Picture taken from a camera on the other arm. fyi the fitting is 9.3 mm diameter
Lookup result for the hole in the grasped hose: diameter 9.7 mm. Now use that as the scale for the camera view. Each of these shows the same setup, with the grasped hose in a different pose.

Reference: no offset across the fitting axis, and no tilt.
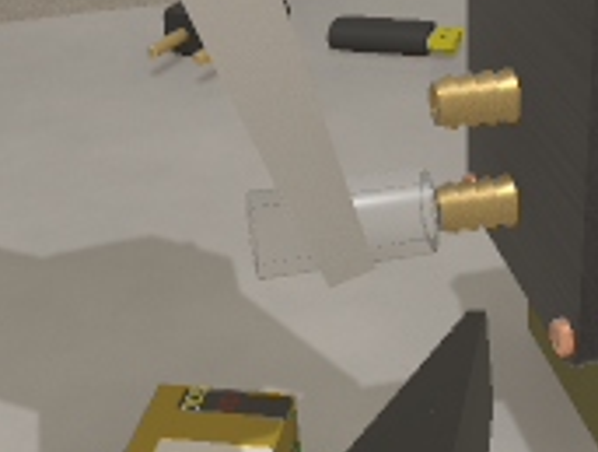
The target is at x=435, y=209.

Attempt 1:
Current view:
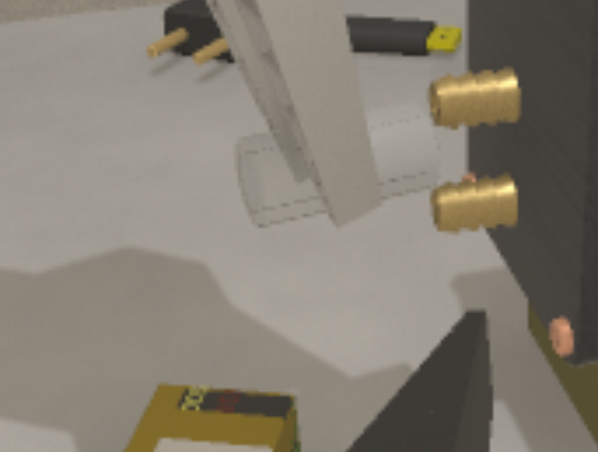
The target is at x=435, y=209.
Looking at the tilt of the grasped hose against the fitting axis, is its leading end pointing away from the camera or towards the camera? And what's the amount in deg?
Away, 10.4°
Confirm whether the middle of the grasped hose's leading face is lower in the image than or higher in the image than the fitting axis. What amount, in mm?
Higher, 11 mm

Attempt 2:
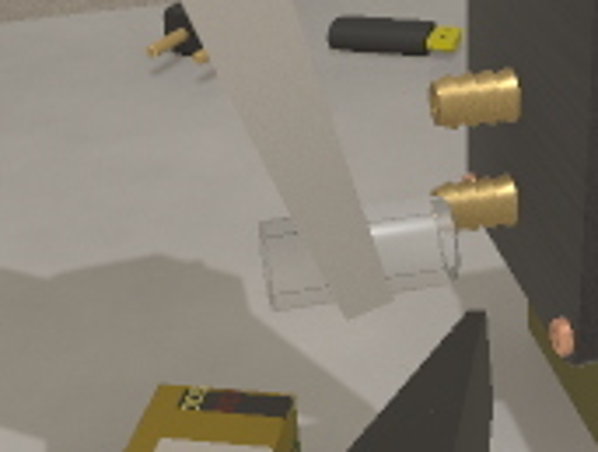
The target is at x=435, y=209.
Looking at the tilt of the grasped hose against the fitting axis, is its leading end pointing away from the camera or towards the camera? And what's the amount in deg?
0.0°
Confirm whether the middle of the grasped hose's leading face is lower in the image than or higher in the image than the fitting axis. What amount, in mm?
Lower, 5 mm

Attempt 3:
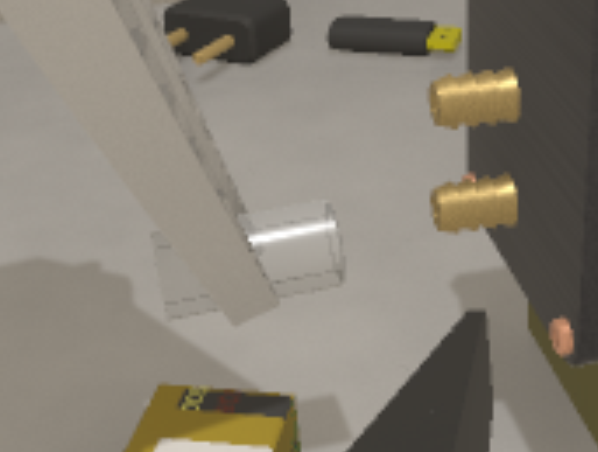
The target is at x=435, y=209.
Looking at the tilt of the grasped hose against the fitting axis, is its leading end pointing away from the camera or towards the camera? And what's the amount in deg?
Away, 0.8°
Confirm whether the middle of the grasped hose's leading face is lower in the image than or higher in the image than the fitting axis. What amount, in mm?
Lower, 3 mm
